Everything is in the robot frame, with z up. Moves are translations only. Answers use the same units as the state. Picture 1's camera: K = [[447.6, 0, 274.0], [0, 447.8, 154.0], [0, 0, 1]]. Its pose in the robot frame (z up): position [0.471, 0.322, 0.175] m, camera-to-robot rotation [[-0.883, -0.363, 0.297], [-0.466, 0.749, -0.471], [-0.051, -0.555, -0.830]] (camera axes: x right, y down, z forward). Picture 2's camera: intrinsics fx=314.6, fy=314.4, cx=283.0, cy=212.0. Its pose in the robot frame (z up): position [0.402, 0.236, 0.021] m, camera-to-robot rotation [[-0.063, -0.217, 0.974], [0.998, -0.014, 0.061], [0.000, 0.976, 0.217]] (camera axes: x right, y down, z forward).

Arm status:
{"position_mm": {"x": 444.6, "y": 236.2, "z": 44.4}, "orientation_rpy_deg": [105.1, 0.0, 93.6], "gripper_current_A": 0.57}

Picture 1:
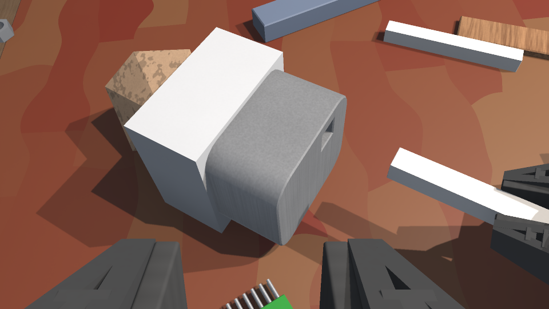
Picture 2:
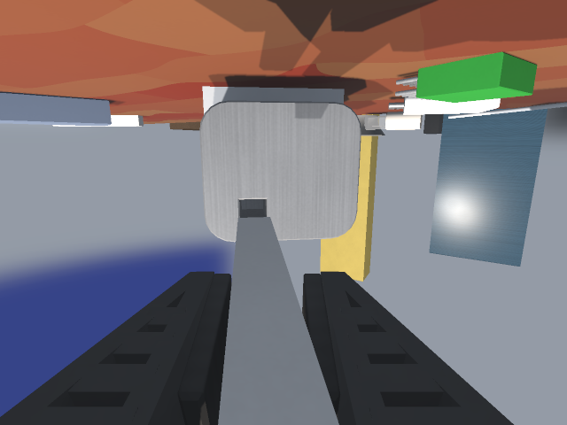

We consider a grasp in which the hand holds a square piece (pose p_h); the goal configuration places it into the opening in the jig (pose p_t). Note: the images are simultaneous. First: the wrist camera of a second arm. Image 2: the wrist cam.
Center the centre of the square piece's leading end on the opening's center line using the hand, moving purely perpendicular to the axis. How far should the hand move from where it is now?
{"x": 0.0, "y": 0.1, "z": 0.3}

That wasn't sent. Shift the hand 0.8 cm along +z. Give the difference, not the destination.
{"x": 0.0, "y": 0.0, "z": 8.0}
